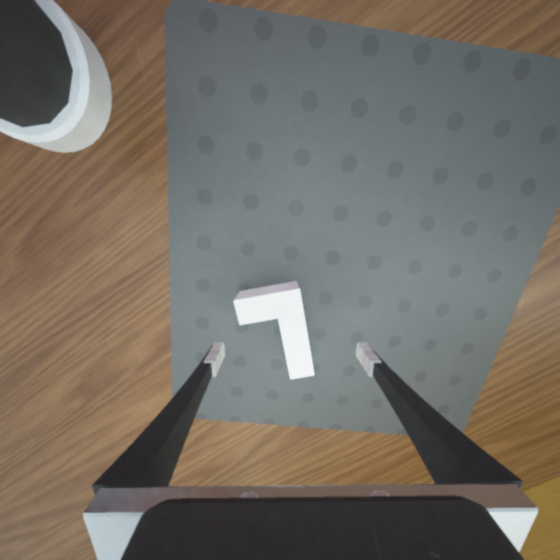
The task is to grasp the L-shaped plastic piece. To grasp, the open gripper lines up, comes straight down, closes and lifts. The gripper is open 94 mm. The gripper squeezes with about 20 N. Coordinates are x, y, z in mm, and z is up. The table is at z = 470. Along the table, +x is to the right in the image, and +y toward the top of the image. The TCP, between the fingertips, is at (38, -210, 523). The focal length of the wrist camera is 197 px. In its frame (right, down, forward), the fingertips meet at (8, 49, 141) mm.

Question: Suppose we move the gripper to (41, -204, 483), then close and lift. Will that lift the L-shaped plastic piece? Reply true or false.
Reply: true

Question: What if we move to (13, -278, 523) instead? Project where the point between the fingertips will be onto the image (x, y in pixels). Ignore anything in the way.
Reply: (257, 424)

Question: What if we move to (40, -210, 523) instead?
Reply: (293, 349)

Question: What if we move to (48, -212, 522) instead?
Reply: (304, 350)
